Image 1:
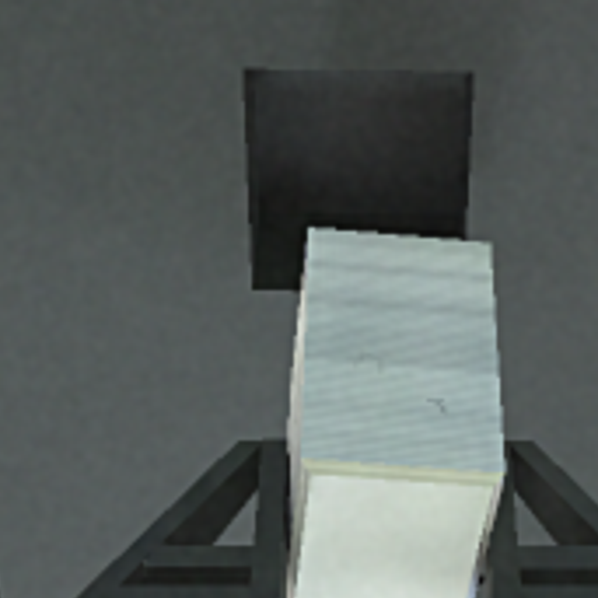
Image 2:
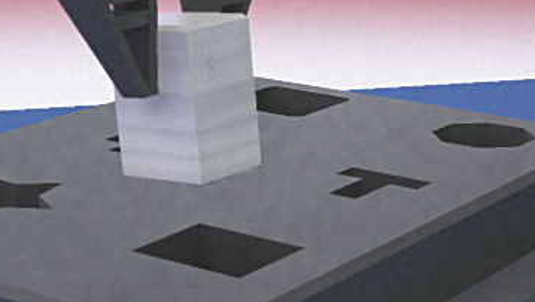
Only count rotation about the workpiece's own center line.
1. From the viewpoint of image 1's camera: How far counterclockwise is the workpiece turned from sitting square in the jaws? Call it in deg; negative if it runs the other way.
-7
